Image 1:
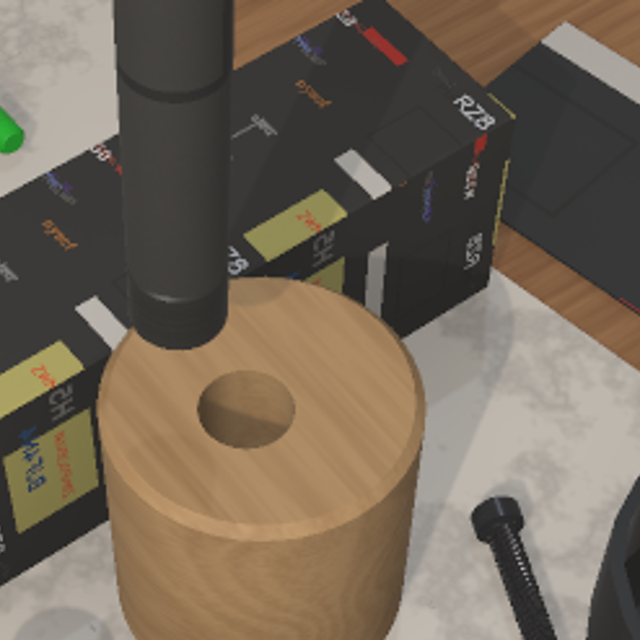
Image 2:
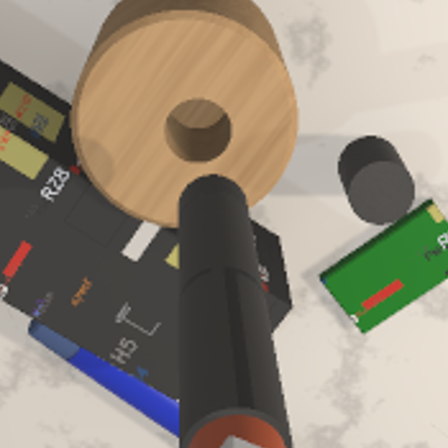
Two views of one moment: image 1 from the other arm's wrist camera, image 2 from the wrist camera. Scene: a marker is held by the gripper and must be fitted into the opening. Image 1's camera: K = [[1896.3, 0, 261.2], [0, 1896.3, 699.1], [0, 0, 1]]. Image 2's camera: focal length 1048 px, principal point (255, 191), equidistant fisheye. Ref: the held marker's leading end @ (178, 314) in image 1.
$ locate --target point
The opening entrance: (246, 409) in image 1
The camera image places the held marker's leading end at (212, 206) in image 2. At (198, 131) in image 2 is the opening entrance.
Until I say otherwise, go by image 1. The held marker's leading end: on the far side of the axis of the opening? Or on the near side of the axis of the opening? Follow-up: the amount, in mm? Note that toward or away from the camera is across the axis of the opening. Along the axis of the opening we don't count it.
far side, 1 mm
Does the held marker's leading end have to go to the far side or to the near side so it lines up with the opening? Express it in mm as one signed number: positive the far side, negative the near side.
-1
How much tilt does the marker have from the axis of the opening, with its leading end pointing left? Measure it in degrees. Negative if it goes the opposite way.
1
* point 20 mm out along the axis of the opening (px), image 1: (246, 327)
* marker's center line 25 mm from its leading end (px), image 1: (176, 198)
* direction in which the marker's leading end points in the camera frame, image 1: [-0.03, 0.45, 0.89]
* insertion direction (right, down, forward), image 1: [-0.01, 0.48, 0.88]
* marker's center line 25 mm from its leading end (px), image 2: (216, 250)
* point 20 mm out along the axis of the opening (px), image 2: (198, 159)
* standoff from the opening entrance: 23 mm
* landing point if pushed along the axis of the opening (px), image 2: (211, 170)
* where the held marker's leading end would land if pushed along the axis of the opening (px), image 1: (183, 408)
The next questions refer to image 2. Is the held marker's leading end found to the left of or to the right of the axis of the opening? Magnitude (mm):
right, 3 mm
